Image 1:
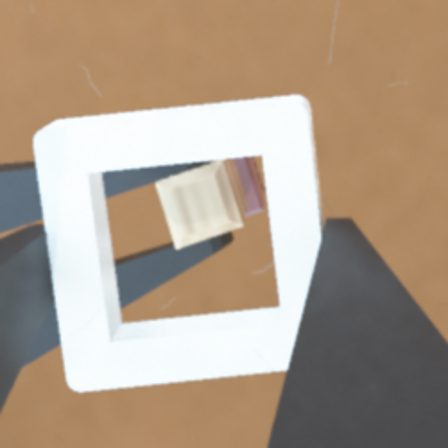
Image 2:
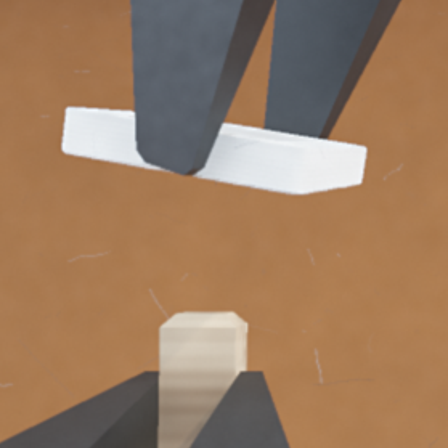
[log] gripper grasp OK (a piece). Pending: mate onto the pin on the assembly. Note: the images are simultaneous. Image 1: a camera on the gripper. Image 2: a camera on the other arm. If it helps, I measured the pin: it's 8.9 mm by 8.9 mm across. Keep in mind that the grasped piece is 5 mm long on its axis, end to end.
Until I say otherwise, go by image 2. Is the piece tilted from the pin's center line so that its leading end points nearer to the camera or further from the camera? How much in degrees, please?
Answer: further, 11.8°
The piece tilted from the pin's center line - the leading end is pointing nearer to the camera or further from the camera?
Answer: further
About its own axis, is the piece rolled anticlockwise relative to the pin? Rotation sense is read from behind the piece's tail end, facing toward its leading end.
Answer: no
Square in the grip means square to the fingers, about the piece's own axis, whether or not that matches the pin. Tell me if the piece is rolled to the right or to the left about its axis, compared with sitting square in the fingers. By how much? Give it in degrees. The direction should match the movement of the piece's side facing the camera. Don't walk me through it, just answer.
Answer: right, 4.8°
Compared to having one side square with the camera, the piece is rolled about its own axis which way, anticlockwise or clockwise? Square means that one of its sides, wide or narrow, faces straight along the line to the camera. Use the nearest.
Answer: clockwise
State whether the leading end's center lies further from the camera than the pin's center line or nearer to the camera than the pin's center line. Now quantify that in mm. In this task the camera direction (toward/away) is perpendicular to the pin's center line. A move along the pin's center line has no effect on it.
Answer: nearer, 0.5 mm
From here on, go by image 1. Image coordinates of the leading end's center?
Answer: (194, 234)
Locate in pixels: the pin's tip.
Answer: (198, 205)
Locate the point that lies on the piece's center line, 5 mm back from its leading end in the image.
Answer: (185, 248)
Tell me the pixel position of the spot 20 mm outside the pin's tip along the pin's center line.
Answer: (188, 217)
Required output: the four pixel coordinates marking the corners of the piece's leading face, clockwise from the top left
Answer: (47, 121), (309, 93), (337, 345), (82, 372)
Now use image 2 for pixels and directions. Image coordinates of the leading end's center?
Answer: (224, 169)
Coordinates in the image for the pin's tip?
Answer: (205, 313)
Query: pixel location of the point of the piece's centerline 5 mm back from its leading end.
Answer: (230, 129)
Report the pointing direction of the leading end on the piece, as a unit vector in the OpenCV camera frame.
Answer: [-0.16, 0.98, 0.11]
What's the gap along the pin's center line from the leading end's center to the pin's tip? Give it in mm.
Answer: 17.7 mm
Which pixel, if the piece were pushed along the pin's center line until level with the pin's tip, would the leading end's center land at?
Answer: (223, 313)
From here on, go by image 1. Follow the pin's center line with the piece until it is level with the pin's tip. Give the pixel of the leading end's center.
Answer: (203, 221)
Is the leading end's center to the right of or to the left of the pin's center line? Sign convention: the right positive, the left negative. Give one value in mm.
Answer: 0.6
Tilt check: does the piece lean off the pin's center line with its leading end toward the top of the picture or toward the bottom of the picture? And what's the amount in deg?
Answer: up, 11.9°
